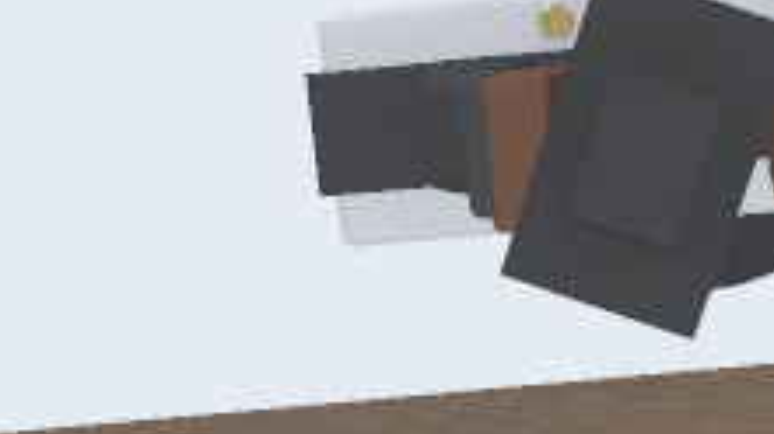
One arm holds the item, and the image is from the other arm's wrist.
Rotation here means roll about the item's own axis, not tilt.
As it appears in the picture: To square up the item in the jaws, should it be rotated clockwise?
No
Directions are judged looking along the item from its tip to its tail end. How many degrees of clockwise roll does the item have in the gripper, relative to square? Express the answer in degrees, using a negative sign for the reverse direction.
24
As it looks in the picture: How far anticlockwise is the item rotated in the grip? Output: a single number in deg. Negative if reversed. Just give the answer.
-24
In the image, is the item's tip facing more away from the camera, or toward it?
Toward
